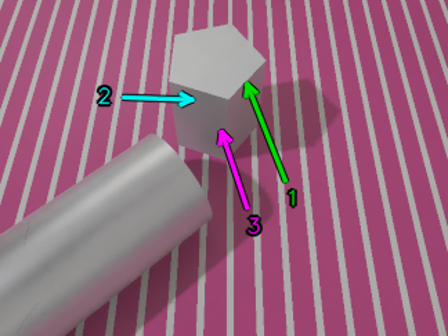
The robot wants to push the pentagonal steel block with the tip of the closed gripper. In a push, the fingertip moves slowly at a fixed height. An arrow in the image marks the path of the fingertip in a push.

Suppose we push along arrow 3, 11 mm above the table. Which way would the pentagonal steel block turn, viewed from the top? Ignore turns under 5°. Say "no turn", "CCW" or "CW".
no turn
